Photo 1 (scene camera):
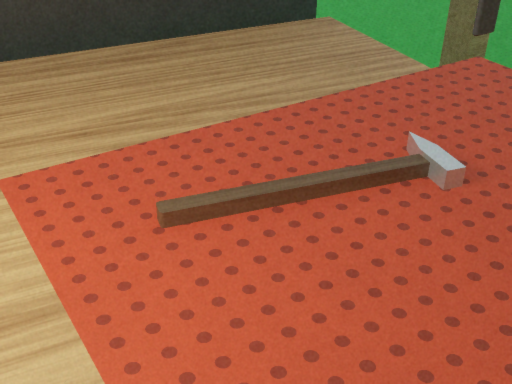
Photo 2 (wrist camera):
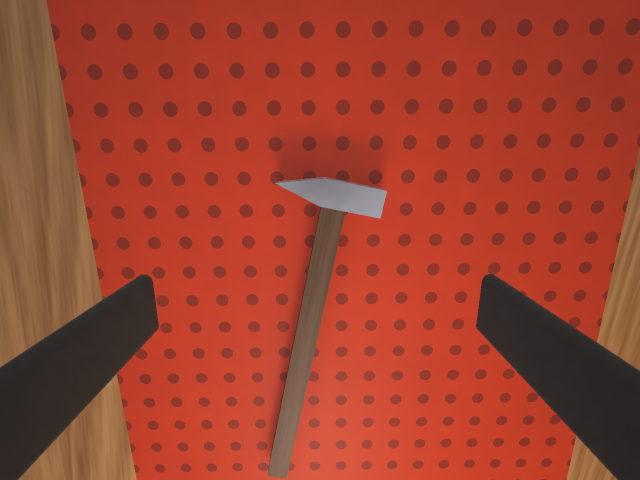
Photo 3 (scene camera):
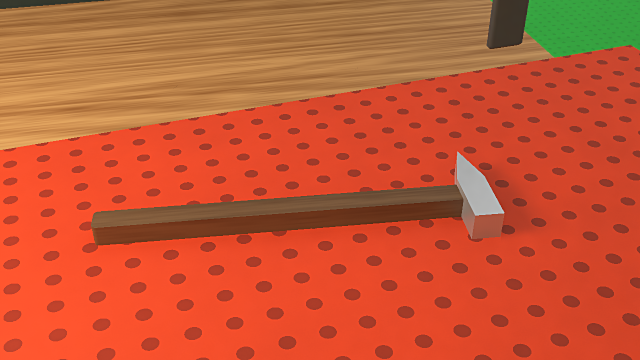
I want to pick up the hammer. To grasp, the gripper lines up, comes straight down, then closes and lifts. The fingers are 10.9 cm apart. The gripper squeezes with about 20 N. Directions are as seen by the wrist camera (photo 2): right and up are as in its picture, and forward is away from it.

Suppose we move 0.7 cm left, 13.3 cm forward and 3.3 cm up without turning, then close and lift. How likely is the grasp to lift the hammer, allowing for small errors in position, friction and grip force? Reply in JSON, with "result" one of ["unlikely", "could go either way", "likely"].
{"result": "could go either way"}
